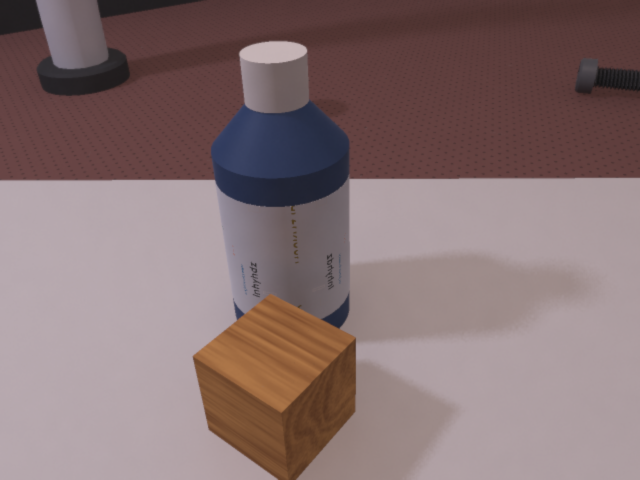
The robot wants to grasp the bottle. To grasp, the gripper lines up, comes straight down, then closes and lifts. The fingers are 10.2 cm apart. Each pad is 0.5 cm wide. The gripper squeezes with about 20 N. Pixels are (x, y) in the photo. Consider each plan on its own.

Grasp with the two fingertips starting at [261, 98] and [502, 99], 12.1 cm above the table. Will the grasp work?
No.

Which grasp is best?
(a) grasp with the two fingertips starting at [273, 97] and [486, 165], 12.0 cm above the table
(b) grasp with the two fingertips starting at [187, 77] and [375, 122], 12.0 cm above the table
(b)

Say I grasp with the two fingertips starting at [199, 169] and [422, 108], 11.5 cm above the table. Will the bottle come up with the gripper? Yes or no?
No
